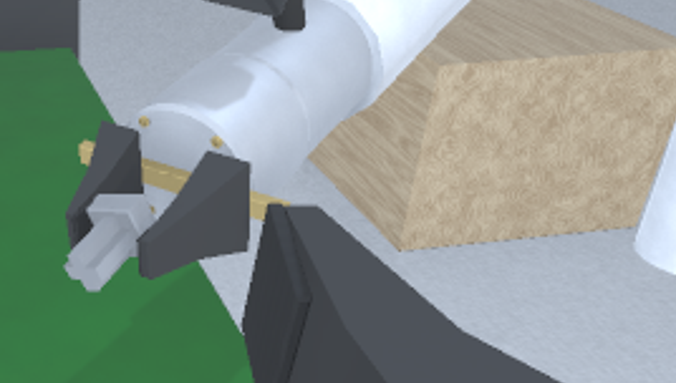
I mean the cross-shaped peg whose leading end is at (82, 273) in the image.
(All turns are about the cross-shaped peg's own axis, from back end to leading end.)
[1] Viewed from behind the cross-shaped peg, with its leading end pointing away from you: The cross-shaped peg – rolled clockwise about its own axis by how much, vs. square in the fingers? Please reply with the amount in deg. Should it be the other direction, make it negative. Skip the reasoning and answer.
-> 20

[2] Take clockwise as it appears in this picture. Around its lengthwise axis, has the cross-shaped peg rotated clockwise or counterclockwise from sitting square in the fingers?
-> counterclockwise

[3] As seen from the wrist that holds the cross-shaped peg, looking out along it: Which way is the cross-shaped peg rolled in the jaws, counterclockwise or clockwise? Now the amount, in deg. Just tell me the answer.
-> clockwise, 20°

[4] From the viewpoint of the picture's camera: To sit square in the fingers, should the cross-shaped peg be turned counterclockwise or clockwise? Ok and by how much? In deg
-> clockwise, 20°
